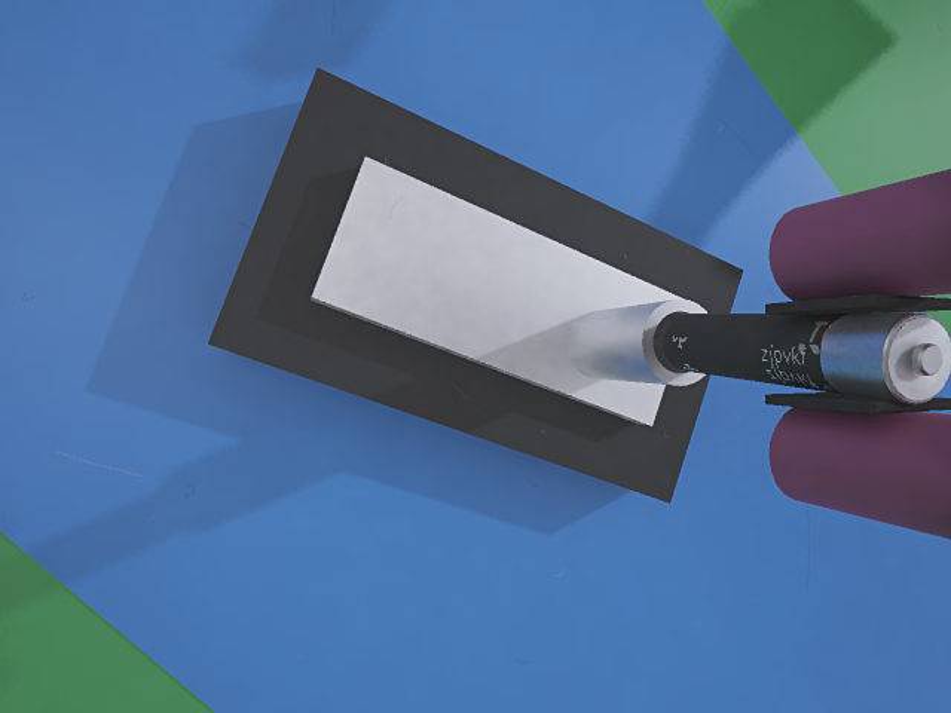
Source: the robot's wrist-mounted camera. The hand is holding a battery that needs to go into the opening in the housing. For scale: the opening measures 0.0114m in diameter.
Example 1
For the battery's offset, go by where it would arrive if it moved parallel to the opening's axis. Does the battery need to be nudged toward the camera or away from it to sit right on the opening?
Toward it
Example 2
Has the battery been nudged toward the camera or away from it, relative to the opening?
Away from it
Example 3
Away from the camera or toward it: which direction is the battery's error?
Away from the camera.
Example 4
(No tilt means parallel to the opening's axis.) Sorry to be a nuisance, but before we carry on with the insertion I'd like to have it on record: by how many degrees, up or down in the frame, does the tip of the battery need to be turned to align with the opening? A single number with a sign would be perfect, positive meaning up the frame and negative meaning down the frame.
-3.5°
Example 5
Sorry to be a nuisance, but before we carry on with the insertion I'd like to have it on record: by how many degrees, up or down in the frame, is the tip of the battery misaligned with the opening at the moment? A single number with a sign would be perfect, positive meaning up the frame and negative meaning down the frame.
+3.5°
